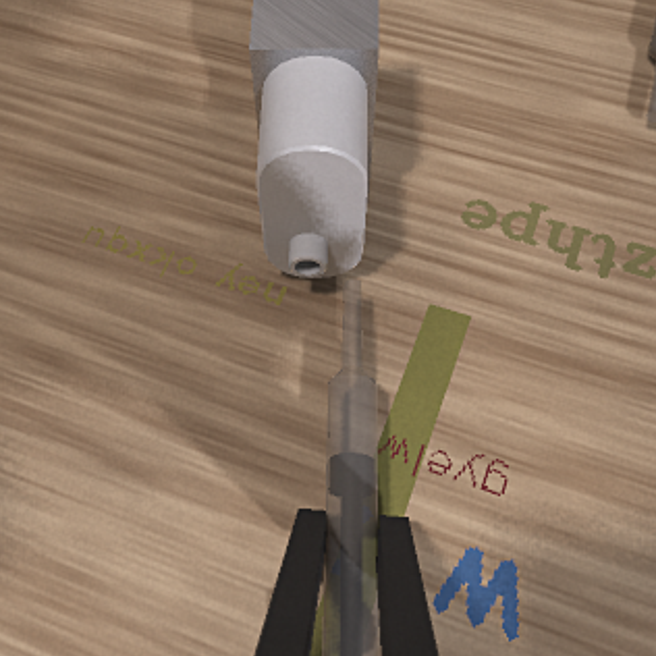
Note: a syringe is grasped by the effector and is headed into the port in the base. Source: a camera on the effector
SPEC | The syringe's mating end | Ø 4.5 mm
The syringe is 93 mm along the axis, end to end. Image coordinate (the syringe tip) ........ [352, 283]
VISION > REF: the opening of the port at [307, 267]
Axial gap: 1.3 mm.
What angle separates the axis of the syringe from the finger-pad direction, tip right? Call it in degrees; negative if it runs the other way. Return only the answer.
-3

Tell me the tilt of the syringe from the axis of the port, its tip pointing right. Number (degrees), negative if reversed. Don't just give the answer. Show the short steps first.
Tip at [352, 283]
50 mm back along its center line: [351, 520]
If it were straight, that would be at [351, 520]
The difference has a component of 0.0 px right
At about 5.55 px/mm, that's 0.0 / 5.55 = 0.0 mm
Its rear end leans asin(0.0 / 50) = 0° that way
Final answer: 0

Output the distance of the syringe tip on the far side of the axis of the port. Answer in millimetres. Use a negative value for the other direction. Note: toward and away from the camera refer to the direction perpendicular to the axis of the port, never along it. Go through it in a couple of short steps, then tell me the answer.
Tip at [352, 283], port at [307, 267]
Gap along the axis ≈ 1.3 mm
Pushed straight in, it lands at [352, 278]
Its miss has a component of 9.8 px to the far side
Scale that way ≈ 2.6 px/mm
Offset = 9.8 / 2.6 = 3.8 mm
Final answer: +3.8

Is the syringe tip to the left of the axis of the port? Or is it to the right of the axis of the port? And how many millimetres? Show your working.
Tip at [352, 283], port at [307, 267]
Gap along the axis ≈ 1.3 mm
Pushed straight in, it lands at [352, 278]
Its miss has a component of 45.3 px right
Scale that way ≈ 4.86 px/mm
Offset = 45.3 / 4.86 = 9.3 mm
Final answer: 9.3 mm right
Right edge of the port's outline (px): [321, 267]
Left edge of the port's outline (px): [294, 267]
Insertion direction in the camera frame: [0.04, -0.89, 0.45]
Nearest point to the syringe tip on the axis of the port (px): [307, 273]
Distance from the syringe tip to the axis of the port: 10.1 mm
